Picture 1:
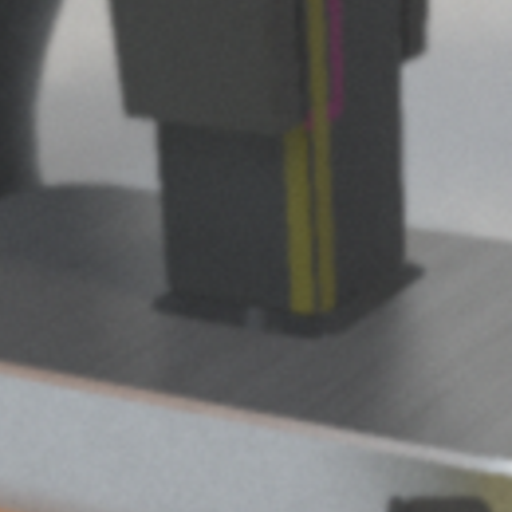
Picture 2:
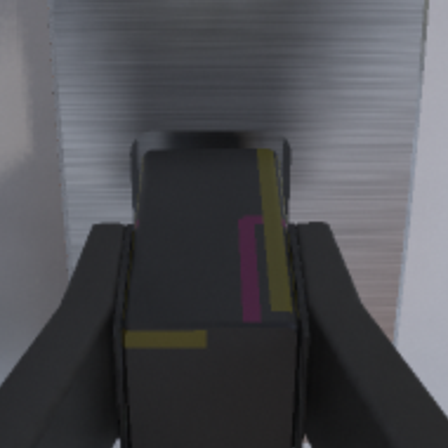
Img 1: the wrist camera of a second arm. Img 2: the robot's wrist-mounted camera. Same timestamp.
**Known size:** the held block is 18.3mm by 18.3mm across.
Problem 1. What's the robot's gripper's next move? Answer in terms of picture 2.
It's lined up and straight, so slide it straight in.
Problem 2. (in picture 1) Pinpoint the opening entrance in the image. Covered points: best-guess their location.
(288, 287)
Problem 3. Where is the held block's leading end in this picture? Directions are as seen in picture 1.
(286, 275)
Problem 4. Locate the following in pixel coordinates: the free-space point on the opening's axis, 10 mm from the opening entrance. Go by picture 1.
(283, 193)
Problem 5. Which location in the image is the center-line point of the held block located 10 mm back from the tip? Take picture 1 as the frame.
(282, 180)
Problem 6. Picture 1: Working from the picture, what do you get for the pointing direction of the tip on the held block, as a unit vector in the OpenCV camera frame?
[0.10, 0.90, 0.42]
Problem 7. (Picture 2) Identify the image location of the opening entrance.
(210, 201)
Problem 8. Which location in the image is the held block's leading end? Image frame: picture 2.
(210, 207)
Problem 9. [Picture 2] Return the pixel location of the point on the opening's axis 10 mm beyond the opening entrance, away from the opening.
(211, 238)
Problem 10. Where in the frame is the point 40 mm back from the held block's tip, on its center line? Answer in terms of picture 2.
(211, 388)
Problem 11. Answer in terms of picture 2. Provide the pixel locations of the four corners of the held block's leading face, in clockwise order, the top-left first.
(145, 150), (275, 150), (272, 261), (149, 261)
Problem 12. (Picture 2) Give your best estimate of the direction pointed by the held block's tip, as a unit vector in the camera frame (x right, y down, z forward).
[0.01, -0.49, 0.87]
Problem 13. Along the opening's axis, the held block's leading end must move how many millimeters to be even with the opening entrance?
1.3 mm
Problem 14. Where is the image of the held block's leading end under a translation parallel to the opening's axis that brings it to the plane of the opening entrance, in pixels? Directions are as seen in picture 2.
(210, 202)
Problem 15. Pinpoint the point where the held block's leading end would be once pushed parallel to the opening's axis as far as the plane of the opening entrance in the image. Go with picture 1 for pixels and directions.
(287, 287)
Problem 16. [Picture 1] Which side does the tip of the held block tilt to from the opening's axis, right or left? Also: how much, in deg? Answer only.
0°
